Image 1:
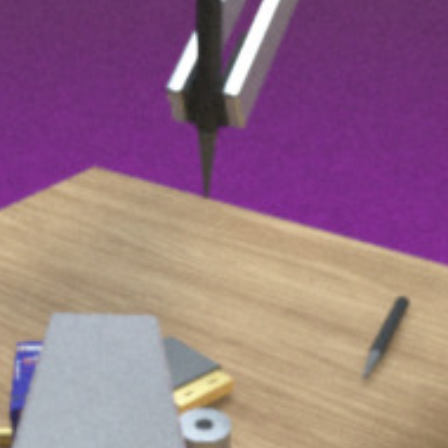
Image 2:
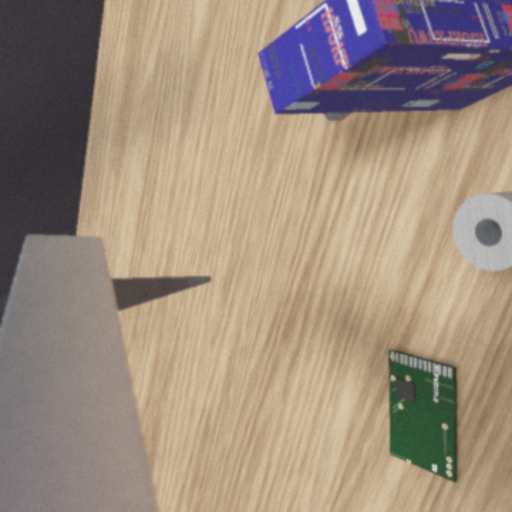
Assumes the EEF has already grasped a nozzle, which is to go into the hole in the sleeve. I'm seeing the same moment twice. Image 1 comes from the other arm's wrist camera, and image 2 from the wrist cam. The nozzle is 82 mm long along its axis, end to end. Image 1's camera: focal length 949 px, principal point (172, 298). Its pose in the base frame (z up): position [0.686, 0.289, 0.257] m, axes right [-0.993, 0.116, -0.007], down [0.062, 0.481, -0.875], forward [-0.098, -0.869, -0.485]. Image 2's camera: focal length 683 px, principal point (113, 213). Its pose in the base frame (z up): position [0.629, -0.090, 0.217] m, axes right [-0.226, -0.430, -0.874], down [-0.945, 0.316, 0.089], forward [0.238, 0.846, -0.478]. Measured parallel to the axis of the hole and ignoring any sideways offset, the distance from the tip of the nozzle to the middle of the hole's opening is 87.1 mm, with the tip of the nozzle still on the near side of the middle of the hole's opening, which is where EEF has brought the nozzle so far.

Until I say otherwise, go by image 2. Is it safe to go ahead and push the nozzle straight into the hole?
Yes. It's lined up and straight, so push it straight in.
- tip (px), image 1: (206, 198)
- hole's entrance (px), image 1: (203, 424)
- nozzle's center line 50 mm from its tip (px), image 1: (208, 37)
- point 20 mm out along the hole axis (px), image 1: (204, 377)
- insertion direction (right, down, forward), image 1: [0.01, 0.87, 0.48]
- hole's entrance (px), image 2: (488, 232)
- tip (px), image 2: (209, 278)
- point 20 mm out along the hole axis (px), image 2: (436, 241)
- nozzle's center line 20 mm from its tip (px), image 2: (118, 294)
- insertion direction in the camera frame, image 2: [0.87, -0.09, 0.48]
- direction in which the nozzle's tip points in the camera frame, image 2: [0.87, -0.09, 0.48]
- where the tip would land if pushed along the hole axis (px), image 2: (488, 232)
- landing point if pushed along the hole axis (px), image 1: (203, 424)
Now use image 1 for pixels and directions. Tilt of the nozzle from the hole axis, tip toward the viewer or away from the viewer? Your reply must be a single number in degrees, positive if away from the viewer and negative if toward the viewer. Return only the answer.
0.1
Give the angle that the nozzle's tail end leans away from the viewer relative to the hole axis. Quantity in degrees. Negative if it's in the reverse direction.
-0.1
